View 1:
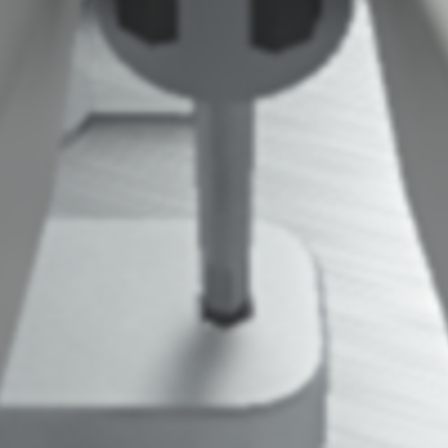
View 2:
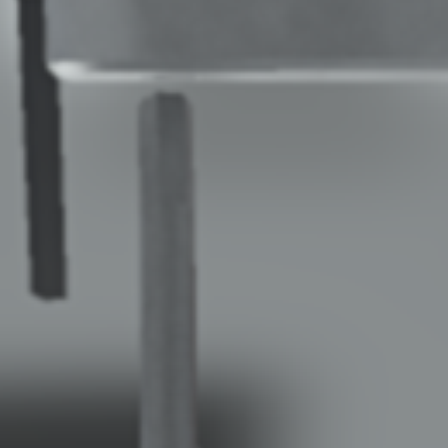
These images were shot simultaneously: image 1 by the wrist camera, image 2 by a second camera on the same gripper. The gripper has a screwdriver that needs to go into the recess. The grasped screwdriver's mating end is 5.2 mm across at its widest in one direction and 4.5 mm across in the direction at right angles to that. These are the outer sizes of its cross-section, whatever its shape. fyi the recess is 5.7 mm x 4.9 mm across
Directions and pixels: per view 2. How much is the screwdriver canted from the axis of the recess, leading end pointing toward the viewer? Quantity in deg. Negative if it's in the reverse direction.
-22
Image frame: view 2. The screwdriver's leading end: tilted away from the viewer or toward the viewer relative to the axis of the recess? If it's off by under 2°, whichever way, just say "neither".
Away
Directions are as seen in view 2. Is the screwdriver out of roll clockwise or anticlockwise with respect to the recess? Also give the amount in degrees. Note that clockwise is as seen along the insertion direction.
Can't tell exactly from this view: somewhere between 13° anticlockwise and 42° anticlockwise. I'd look again from closer, or from another side.
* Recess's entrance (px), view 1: (224, 306)
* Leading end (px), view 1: (224, 291)
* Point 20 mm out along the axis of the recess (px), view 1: (225, 147)
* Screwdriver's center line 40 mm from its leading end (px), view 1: (224, 69)
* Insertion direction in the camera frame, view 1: [0.00, 0.89, 0.46]
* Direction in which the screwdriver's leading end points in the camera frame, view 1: [0.01, 0.65, 0.76]
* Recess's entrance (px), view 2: (165, 77)
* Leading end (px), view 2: (165, 101)
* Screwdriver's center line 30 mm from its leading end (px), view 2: (169, 431)
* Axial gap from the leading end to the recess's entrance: 2 mm
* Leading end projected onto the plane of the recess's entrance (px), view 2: (165, 77)
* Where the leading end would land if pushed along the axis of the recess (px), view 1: (224, 306)
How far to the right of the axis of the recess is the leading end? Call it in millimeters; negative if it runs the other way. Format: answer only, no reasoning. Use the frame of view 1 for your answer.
0
